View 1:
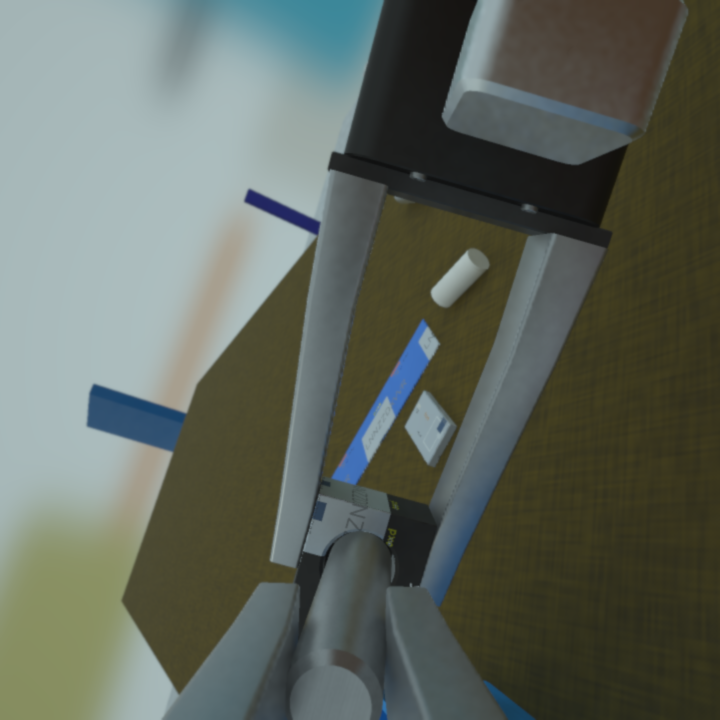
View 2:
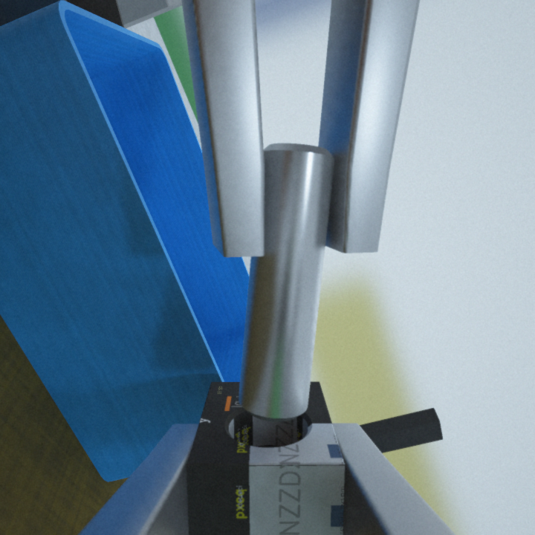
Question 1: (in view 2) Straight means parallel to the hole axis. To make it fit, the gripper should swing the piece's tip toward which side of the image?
Right
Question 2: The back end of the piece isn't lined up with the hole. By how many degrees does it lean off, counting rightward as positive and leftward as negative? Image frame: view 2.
+5°
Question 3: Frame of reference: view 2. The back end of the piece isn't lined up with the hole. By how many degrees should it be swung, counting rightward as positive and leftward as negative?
-5°
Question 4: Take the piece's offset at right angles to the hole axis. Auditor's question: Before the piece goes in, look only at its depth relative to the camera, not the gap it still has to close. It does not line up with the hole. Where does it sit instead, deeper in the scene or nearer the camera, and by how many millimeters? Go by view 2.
Nearer the camera, 5 mm
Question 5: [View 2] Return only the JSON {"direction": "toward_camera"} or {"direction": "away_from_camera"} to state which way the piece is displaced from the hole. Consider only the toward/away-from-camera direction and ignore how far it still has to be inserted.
{"direction": "toward_camera"}
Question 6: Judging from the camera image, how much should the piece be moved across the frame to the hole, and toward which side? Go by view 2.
1 mm toward the left
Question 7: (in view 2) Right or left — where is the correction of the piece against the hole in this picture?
Left
